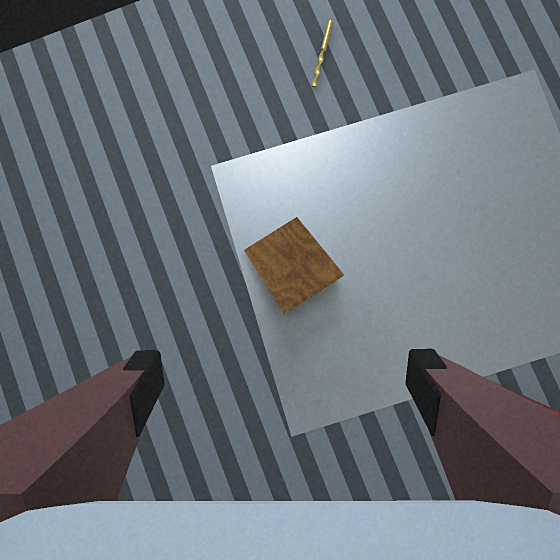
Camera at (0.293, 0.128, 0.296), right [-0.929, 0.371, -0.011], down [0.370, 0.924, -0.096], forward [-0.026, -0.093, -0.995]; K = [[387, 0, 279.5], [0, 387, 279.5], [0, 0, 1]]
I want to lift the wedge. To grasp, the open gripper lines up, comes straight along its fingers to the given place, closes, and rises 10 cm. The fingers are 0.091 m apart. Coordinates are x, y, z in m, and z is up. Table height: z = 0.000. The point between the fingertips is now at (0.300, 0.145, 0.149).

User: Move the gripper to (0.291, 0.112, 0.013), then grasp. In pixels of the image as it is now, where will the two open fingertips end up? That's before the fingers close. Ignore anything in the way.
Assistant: (217, 296) and (341, 295)

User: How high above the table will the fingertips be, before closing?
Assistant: 0.013 m

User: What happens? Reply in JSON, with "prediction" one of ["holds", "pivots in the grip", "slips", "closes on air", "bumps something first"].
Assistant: {"prediction": "slips"}

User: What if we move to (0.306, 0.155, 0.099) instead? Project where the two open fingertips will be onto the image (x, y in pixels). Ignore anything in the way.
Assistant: (190, 376) and (372, 376)

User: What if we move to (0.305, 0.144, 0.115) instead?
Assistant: (175, 359) and (372, 358)

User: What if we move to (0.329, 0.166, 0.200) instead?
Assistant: (13, 524) and (398, 524)

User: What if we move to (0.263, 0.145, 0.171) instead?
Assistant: (249, 334) and (535, 332)
